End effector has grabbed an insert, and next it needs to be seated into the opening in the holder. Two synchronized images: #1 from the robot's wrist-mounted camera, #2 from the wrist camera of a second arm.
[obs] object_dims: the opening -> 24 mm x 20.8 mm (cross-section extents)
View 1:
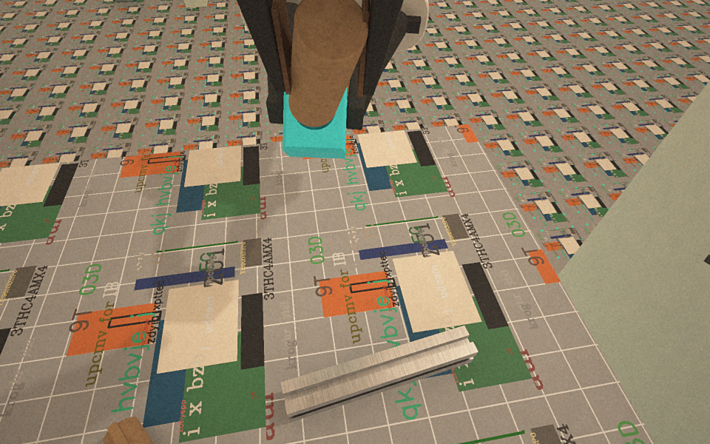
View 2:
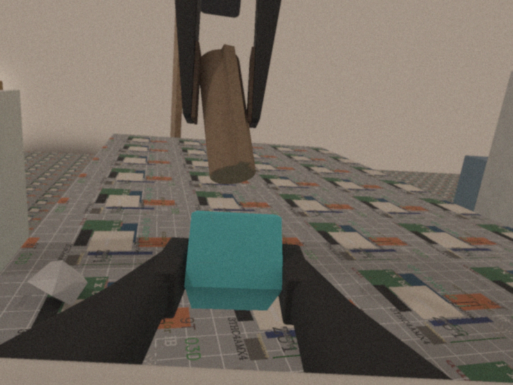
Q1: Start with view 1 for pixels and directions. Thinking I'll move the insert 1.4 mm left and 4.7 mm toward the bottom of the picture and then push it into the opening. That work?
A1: No. That move goes the wrong way. Tilt the insert's back end 9° left and 6° toward the bottom of the picture, pivoting on its tip. Twist it 20° clockwise, as seen from its back end. Move the insert 1.4 mm left and 4.7 mm toward the top of the picture. Then slide it straight in.
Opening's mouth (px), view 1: (314, 108)
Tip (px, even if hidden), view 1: (313, 103)
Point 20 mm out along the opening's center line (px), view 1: (311, 96)
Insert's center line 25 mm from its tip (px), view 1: (319, 78)
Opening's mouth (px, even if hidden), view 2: (234, 231)
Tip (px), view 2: (233, 175)
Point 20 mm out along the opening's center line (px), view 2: (236, 185)
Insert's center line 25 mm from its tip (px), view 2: (226, 125)
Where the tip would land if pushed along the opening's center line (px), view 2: (230, 235)
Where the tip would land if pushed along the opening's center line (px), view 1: (317, 118)
